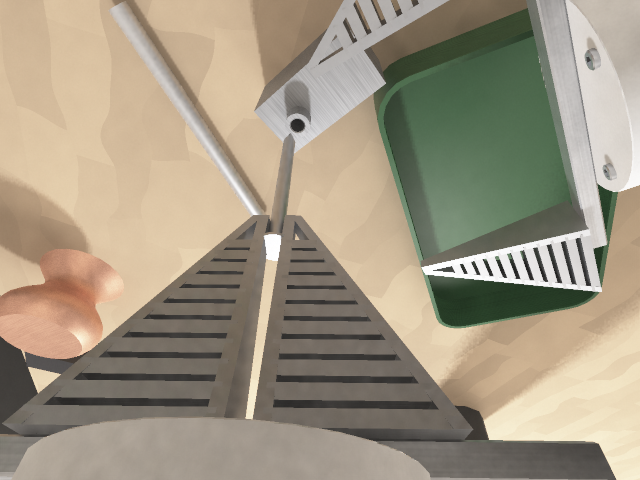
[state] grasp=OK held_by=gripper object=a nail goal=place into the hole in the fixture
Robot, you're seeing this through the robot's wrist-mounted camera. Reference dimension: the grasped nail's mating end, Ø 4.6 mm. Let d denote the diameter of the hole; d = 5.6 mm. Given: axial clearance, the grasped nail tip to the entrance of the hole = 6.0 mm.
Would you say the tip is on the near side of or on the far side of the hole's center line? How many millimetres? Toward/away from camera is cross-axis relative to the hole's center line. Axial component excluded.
1.2 mm to the far side
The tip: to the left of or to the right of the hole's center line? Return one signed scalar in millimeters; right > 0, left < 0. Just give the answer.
-2.1
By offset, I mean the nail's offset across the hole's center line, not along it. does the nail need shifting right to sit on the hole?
yes
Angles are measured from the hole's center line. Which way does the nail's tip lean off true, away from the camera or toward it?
Toward
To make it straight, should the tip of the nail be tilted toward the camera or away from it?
The tip should be tilted 2.1° away from the camera.
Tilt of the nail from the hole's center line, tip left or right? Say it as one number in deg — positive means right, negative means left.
-2.0
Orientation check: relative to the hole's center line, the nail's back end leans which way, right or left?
Right
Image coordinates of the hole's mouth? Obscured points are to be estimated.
[297, 125]
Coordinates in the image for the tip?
[290, 133]
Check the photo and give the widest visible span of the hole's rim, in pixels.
14
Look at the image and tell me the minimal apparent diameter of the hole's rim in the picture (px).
13
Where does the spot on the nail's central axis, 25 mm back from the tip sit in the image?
[285, 168]
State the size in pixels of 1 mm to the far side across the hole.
2.3
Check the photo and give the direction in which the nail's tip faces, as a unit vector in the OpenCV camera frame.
[0.01, -0.70, 0.72]
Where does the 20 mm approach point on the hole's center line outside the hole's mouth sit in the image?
[293, 148]
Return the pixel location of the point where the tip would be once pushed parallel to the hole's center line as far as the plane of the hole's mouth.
[292, 127]
